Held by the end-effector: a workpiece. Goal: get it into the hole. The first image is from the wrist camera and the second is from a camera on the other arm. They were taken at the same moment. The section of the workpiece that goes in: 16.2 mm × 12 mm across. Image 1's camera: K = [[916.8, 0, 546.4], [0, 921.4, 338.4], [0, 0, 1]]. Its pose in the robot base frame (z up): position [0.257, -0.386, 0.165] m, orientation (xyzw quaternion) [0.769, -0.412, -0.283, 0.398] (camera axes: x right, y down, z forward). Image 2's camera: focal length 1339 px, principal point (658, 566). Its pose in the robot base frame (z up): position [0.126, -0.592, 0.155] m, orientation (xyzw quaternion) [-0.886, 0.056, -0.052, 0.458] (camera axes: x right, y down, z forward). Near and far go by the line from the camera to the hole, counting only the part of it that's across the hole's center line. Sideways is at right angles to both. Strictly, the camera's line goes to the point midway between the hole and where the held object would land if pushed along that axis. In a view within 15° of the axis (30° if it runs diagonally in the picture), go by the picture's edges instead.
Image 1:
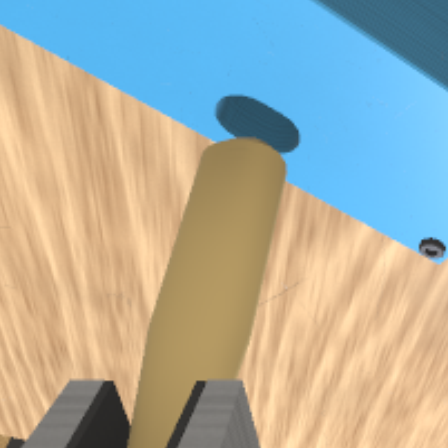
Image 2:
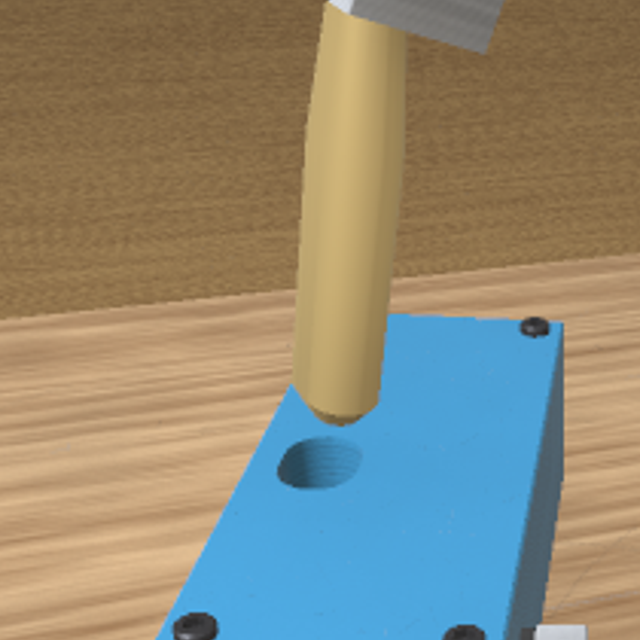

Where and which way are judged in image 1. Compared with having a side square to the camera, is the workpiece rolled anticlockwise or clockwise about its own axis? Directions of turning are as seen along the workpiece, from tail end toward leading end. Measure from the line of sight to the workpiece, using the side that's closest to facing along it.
Anticlockwise

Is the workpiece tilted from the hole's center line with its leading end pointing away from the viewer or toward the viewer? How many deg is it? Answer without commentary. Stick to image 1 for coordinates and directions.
9° away

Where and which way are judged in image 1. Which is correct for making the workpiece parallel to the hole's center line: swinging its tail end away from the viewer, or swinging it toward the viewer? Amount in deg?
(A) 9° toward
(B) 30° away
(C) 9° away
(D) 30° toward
C

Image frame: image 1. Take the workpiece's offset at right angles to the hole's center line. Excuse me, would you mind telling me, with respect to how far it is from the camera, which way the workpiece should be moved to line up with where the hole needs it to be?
Farther from the camera

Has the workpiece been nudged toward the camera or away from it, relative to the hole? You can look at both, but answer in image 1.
Toward it

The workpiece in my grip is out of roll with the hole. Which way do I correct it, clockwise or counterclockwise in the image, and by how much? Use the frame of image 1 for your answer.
Clockwise, by 40°.

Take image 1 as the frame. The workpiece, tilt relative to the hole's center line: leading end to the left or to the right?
Left

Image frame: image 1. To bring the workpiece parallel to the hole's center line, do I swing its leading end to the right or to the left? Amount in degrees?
4° right
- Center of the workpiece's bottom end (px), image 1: (247, 152)
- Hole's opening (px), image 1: (257, 125)
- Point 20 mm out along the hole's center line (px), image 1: (229, 200)
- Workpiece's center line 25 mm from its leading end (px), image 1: (223, 244)
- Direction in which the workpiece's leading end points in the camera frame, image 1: [-0.03, -0.78, 0.62]
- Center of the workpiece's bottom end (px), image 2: (333, 410)
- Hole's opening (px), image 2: (320, 462)
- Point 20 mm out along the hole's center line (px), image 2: (307, 354)
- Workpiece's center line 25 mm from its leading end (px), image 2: (344, 272)
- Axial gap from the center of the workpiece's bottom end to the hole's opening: 10 mm
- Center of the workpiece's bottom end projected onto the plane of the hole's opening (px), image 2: (339, 461)
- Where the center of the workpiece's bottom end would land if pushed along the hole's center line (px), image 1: (261, 116)

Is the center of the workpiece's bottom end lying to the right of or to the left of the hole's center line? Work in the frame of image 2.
Right

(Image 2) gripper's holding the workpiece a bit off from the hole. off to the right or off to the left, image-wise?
to the right
